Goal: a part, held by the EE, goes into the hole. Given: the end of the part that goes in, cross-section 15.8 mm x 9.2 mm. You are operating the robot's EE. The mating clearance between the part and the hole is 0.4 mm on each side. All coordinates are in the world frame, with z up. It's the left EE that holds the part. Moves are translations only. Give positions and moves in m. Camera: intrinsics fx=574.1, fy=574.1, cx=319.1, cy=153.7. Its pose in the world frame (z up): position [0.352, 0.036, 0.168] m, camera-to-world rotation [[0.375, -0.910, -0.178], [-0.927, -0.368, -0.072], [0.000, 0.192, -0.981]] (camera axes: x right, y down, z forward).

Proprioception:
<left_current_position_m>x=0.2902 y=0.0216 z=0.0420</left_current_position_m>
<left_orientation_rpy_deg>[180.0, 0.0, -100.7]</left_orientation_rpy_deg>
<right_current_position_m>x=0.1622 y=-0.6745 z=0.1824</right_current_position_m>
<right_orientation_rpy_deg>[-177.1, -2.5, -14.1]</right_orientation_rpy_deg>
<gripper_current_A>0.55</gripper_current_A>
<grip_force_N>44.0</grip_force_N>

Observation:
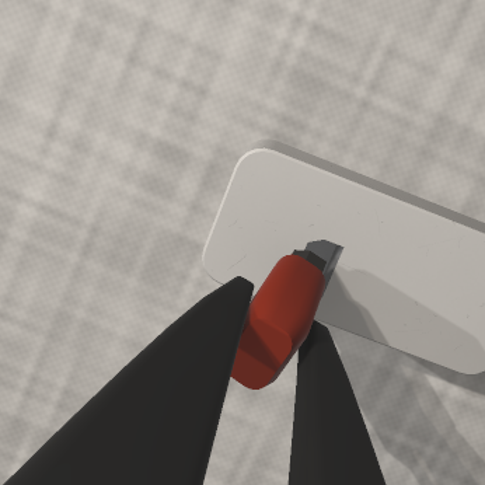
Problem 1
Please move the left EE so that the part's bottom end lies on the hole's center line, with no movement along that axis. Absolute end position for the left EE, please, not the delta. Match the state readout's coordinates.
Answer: x=0.2937 y=0.0174 z=0.0420

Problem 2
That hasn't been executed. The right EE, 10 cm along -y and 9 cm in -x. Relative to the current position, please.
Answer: x=-0.0900 y=-0.1000 z=0.0000
